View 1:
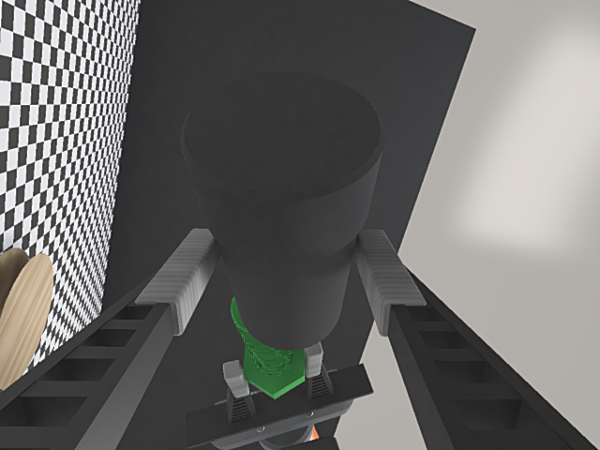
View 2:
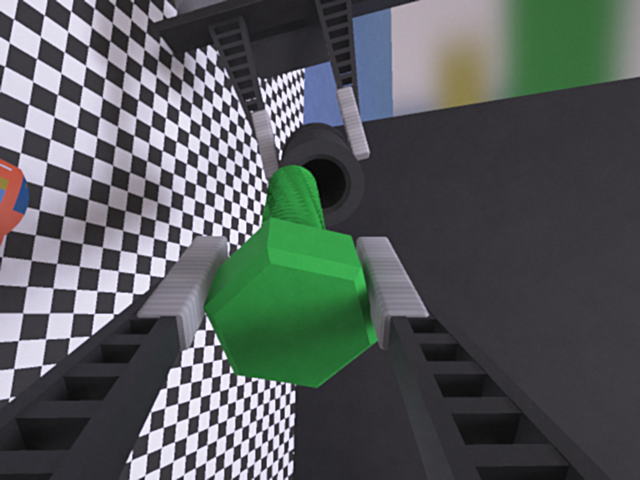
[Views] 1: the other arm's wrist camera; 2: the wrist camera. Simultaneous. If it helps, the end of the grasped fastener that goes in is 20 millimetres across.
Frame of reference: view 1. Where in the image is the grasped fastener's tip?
(258, 305)
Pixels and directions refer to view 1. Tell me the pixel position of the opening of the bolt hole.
(290, 299)
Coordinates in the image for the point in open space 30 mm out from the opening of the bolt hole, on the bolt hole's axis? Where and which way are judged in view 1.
(291, 332)
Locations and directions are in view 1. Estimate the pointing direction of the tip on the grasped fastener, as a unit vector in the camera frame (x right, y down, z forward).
[-0.02, -0.55, -0.83]
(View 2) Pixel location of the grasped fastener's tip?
(292, 188)
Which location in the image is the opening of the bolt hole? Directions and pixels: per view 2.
(320, 185)
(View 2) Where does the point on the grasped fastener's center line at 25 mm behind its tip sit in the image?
(292, 210)
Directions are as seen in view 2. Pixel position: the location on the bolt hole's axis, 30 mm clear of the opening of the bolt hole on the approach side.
(323, 205)
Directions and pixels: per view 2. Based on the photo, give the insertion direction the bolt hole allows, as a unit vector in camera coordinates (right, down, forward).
[-0.03, -0.36, 0.93]
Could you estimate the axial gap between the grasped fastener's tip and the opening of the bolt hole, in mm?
0.9
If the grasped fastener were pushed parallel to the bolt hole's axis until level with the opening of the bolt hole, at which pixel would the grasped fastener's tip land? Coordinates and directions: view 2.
(292, 187)
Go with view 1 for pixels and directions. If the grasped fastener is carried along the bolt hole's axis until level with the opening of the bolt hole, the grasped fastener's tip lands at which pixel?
(257, 304)
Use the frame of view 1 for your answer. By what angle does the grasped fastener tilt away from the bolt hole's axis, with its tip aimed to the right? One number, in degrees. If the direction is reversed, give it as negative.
-1.8
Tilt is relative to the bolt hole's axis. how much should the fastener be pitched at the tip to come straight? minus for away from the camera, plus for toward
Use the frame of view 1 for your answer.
-4.7°
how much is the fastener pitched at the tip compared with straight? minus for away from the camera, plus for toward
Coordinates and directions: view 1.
+4.7°
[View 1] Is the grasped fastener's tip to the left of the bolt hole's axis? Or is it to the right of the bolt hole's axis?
left
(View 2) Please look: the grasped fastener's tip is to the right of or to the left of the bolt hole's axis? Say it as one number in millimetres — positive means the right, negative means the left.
-11.4
